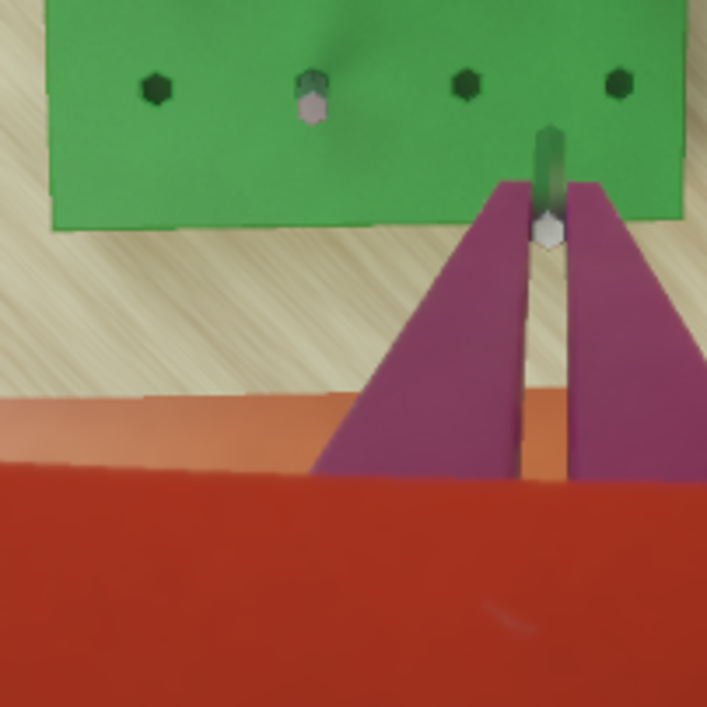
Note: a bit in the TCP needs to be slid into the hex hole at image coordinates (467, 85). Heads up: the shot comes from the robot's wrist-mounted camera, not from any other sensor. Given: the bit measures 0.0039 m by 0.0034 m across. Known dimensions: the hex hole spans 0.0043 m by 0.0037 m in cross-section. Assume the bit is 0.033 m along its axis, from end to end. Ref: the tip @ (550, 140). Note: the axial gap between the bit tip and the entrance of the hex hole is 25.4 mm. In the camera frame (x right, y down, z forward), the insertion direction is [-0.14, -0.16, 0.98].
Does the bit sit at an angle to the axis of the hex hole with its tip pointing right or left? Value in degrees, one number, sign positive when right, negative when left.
8.4
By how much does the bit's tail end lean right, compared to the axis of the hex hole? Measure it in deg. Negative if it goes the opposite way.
-8.4
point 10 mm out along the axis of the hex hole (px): (475, 92)
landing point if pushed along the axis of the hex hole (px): (522, 116)
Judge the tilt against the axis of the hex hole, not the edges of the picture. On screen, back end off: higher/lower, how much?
Lower, 8.8°
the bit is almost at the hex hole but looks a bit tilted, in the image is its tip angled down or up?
its tip is angled up.
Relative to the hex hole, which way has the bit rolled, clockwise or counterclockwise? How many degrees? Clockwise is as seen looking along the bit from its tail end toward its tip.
0.0°
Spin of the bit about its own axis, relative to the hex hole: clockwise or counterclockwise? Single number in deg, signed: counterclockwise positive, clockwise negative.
0.0
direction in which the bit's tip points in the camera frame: [0.01, -0.31, 0.95]
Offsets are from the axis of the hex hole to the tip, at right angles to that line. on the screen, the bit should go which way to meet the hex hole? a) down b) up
b
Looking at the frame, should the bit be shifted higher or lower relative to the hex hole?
Higher
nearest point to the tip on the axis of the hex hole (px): (489, 105)
